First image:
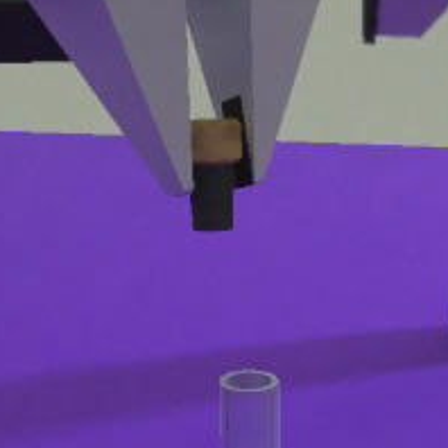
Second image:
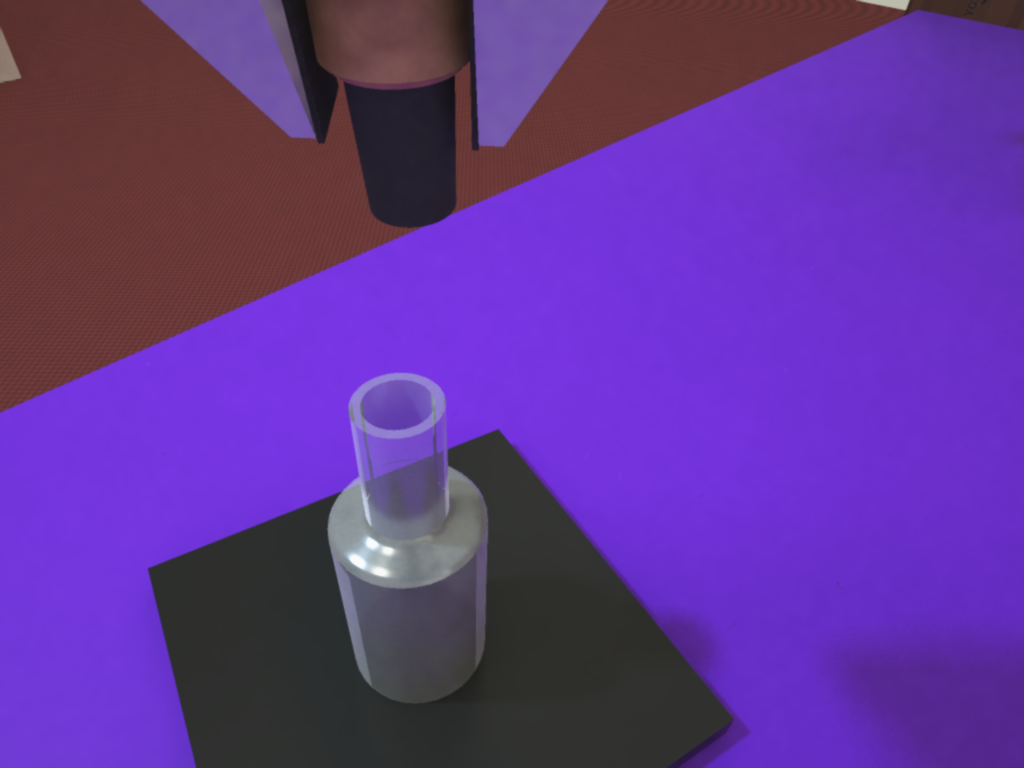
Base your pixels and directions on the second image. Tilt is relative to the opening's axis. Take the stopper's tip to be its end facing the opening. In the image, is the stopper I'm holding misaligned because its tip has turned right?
Yes
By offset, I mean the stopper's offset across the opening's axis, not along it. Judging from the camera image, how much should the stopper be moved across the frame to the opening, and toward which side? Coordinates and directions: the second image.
4.4 mm toward the left
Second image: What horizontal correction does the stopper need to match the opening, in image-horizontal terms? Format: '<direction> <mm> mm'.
left 4.4 mm
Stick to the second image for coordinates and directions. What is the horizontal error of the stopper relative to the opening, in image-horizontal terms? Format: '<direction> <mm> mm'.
right 4.4 mm
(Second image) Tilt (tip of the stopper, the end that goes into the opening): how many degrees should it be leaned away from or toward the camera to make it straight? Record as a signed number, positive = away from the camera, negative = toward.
-5.1°
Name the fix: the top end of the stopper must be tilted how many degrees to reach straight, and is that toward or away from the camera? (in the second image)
5.1 degrees away from the camera
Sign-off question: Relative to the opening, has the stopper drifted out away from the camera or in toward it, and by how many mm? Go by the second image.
In toward the camera, 8.4 mm
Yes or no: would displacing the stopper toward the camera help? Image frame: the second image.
No
